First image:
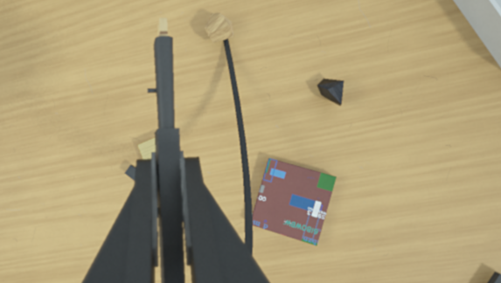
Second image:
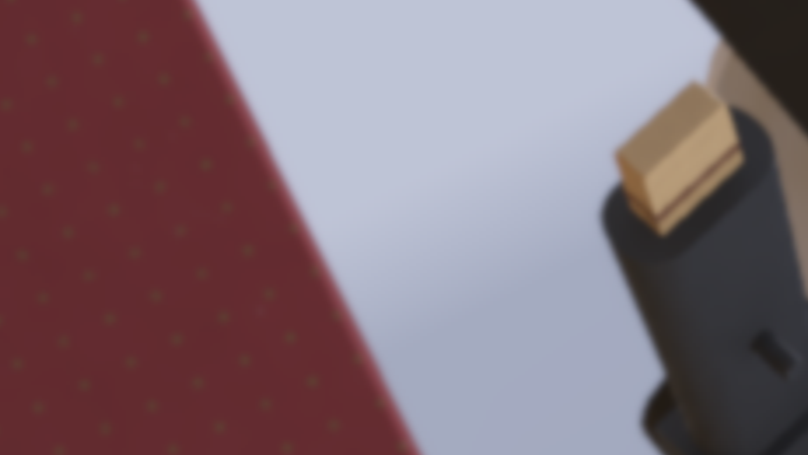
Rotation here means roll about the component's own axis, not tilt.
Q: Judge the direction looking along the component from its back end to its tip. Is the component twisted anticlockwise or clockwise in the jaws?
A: clockwise
